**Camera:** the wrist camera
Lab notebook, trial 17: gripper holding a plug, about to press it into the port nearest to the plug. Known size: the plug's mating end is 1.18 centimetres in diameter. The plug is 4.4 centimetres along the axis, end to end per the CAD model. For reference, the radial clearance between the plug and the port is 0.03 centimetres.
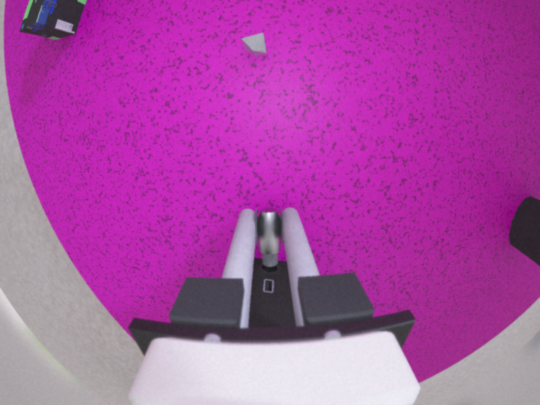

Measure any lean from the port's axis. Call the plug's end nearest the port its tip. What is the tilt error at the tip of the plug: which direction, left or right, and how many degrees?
Right, 8°
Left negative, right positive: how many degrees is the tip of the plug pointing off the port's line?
8°
